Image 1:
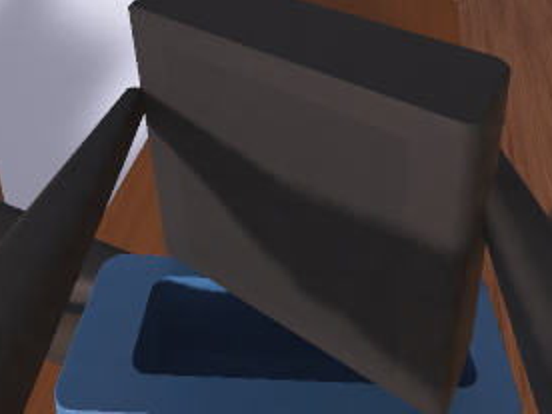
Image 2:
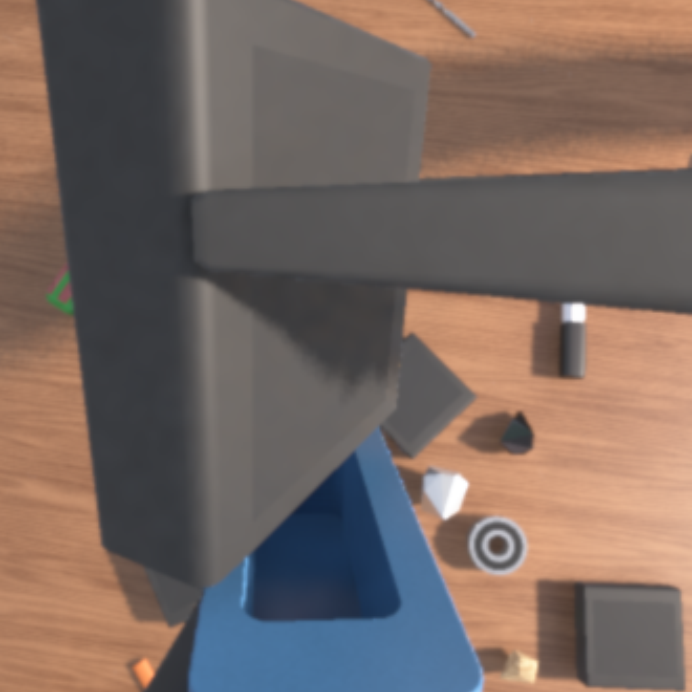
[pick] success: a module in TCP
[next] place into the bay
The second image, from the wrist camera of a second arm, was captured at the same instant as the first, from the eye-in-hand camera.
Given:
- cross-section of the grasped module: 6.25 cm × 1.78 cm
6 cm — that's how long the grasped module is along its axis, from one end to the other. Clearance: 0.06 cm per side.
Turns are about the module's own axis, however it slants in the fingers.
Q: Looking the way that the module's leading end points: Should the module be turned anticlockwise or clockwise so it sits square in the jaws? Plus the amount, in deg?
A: anticlockwise, 31°

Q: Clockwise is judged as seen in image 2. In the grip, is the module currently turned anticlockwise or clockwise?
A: clockwise

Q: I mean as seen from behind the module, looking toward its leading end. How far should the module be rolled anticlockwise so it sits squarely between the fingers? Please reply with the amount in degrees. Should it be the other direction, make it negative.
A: 31

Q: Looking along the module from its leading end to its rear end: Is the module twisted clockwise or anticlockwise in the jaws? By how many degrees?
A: anticlockwise, 31°
